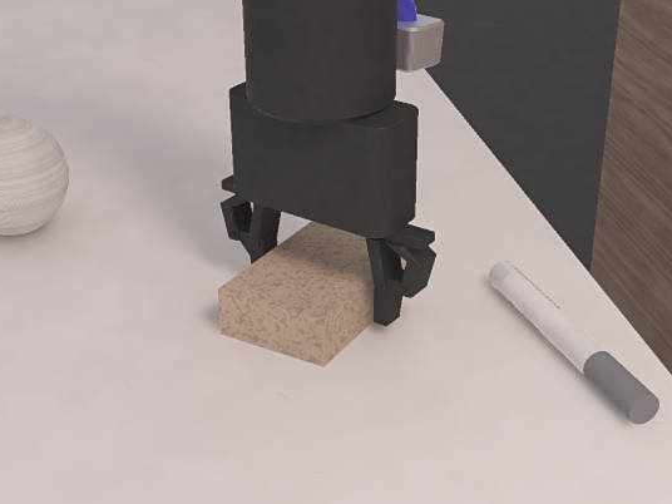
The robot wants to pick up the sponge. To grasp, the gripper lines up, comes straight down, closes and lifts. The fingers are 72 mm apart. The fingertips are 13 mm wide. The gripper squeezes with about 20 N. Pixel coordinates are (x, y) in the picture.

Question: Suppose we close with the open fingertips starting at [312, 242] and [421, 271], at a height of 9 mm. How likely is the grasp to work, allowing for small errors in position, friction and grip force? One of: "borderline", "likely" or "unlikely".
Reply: likely
